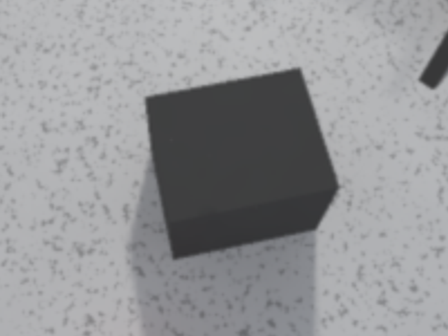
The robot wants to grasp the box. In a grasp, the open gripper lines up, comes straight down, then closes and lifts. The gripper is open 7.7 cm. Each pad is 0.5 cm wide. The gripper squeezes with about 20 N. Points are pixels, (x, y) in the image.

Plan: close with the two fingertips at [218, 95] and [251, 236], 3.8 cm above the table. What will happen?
It's held firmly, and lifts cleanly.
